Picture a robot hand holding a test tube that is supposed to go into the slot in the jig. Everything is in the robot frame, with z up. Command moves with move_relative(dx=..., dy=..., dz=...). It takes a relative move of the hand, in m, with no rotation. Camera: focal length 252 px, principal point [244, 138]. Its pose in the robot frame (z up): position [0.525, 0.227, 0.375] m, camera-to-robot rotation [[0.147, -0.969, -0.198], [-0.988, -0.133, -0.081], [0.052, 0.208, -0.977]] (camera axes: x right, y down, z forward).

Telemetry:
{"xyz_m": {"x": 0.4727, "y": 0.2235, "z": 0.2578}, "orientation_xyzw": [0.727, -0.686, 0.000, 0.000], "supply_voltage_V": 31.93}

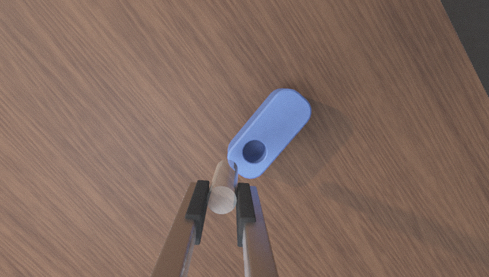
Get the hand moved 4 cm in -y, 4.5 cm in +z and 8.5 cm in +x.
move_relative(dx=0.0850, dy=-0.0400, dz=0.0450)
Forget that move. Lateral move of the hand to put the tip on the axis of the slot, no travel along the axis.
move_relative(dx=0.0076, dy=-0.0179, dz=0.0000)
